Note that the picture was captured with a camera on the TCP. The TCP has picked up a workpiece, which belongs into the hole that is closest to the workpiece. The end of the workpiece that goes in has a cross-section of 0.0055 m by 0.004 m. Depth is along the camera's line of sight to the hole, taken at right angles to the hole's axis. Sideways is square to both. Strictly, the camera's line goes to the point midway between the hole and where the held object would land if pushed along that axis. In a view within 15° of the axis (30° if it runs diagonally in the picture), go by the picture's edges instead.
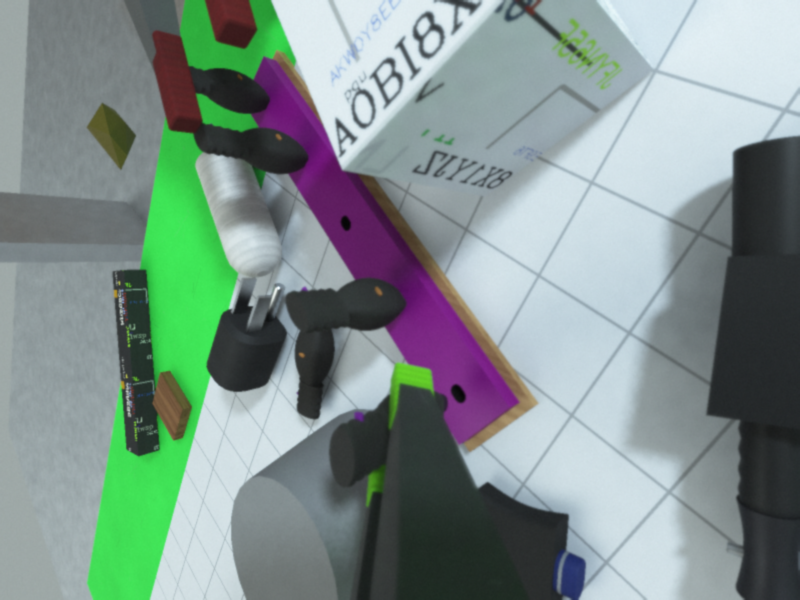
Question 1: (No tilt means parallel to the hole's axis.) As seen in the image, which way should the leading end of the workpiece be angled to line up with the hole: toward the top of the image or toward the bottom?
bottom
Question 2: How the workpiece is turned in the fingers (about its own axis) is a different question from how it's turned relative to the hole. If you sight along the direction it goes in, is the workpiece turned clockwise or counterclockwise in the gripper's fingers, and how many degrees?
Counterclockwise, 23 degrees
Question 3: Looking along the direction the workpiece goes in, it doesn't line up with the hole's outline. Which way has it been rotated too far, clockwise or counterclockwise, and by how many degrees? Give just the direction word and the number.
clockwise 40
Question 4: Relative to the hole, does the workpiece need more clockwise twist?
No.
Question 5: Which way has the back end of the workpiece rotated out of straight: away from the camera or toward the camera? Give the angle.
Toward the camera, 8°
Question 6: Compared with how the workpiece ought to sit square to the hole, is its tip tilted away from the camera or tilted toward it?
Away from the camera
